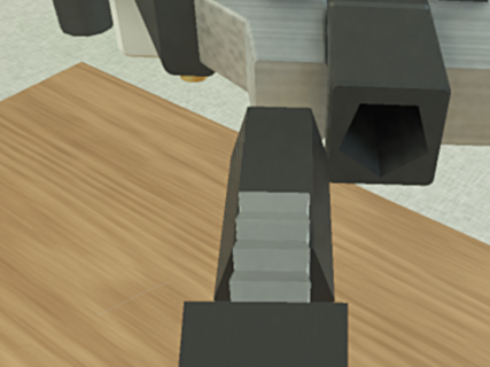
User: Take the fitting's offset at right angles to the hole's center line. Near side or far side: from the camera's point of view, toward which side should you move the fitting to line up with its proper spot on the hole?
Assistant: Far side
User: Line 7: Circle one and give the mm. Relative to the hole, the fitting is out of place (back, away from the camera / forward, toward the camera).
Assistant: Forward, toward the camera, 4.7 mm
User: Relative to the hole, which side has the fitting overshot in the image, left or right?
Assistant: Left
